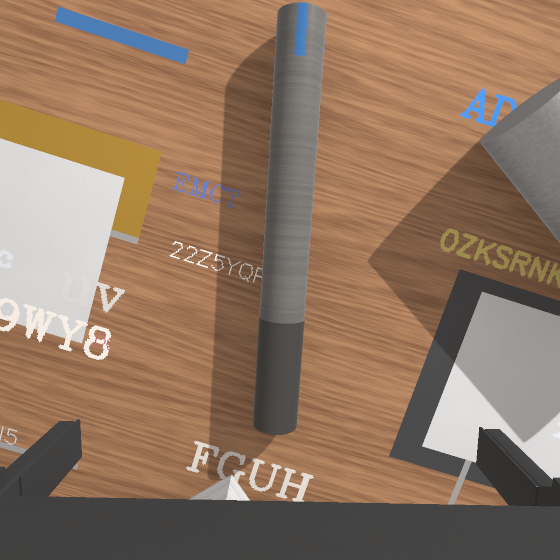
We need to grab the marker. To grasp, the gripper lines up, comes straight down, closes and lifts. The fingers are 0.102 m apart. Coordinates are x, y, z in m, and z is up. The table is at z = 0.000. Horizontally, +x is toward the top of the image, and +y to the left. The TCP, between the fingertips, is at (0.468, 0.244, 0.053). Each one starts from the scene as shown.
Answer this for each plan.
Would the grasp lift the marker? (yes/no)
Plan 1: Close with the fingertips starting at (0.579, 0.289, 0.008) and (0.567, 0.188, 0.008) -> yes
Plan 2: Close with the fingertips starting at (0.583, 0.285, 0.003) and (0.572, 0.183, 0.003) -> yes
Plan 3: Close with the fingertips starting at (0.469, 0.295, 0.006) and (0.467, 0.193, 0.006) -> yes
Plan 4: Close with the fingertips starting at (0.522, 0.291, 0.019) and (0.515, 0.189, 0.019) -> no
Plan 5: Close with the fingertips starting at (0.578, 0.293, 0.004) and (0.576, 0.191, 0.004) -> yes
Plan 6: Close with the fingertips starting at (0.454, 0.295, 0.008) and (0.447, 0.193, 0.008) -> yes
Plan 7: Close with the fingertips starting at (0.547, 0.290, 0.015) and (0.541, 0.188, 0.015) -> no
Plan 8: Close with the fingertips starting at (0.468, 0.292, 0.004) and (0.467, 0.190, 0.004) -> yes
